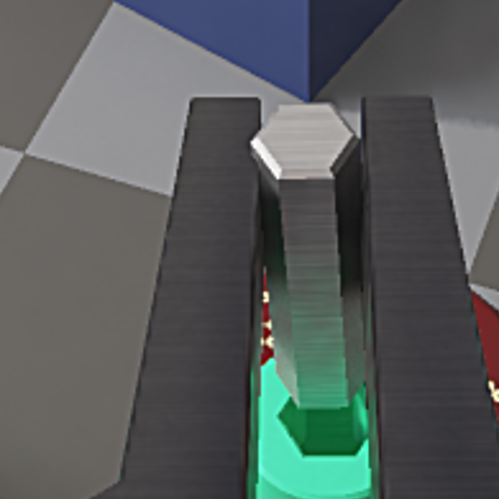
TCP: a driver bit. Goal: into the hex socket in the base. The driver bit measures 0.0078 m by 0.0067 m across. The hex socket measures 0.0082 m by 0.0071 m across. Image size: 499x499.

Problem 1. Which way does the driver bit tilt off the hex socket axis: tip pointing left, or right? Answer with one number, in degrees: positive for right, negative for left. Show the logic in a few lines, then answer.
Tip at (323, 374)
30 mm back along its center line: (305, 142)
If it were straight, that would be at (323, 142)
The difference has a component of 17.7 px left
At about 14.06 px/mm, that's 17.7 / 14.06 = 1.3 mm
Its top leans asin(1.3 / 30) = 2° that way, so its tip points right
So: 2
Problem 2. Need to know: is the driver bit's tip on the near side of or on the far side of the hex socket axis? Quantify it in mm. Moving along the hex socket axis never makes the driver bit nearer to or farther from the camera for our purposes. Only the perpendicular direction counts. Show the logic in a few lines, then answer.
Tip at (323, 374), hex socket at (330, 416)
Gap along the axis ≈ 3.2 mm
Pushed straight in, it lands at (323, 396)
Its miss has a component of 19.9 px to the far side
Scale that way ≈ 10.65 px/mm
Offset = 19.9 / 10.65 = 1.9 mm
So: far side, 1.9 mm
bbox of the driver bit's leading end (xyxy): [285, 343, 361, 406]
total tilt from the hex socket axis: 2°
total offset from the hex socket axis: 2.0 mm
